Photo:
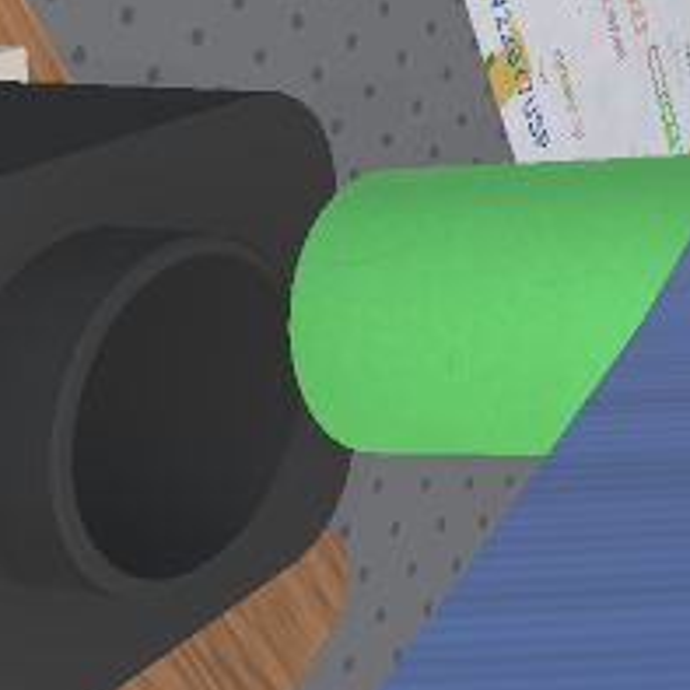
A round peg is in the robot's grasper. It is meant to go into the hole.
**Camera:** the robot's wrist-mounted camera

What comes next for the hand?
Tilt the round peg's rear end 4.4° toward the bottom of the picture and 4.2° to the far side, pivoting on its tip. Shift the round peg 8.6 mm toward the bottom of the picture and 15.7 mm to the near side. Then slide it straight in.
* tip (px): (386, 308)
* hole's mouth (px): (194, 412)
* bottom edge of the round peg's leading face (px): (370, 452)
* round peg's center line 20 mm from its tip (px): (607, 304)
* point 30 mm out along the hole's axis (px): (577, 453)
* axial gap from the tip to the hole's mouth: 3.2 mm
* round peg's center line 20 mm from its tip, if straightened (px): (615, 327)
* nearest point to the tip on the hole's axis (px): (232, 416)
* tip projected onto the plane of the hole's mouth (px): (352, 305)
